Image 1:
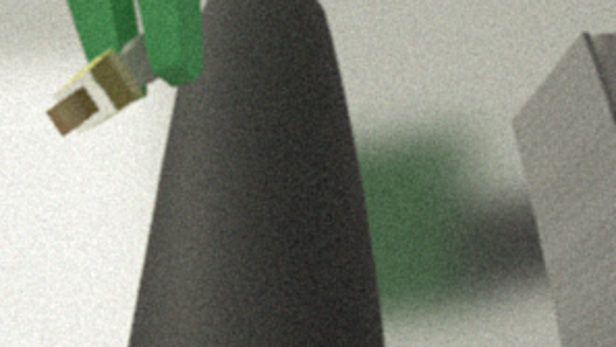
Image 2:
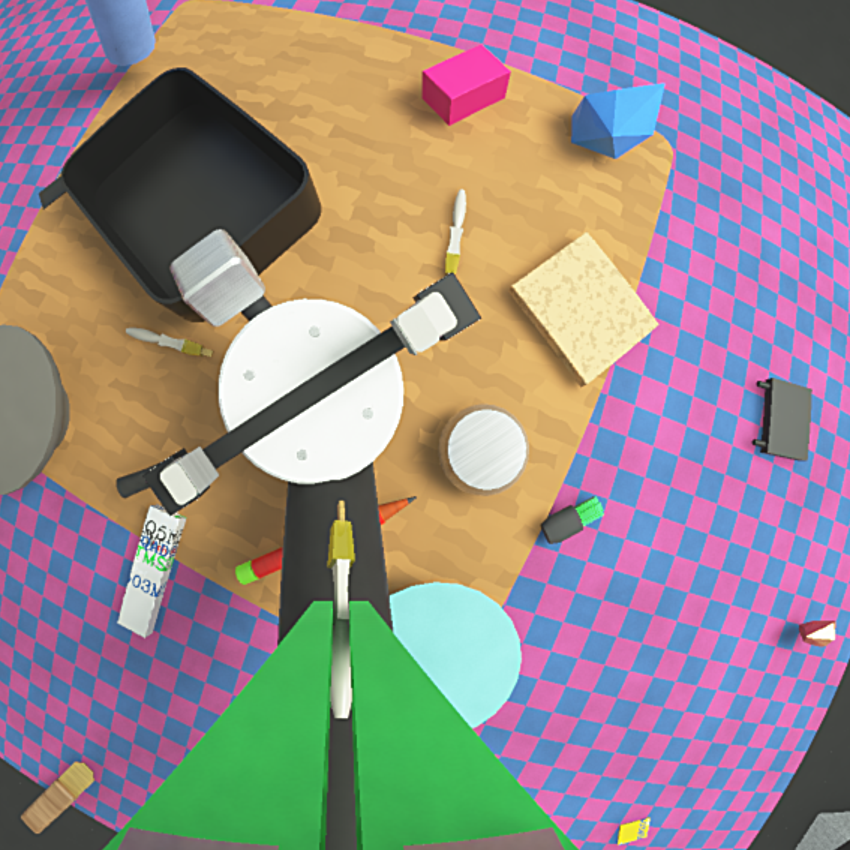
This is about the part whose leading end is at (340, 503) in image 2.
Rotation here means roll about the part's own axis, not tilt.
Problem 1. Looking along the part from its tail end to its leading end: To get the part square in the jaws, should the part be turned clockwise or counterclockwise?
Counterclockwise

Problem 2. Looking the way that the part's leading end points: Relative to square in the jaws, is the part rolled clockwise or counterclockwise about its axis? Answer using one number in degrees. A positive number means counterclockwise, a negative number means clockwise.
-12

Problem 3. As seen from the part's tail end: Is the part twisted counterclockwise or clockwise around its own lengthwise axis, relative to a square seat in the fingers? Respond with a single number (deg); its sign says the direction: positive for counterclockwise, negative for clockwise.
-12
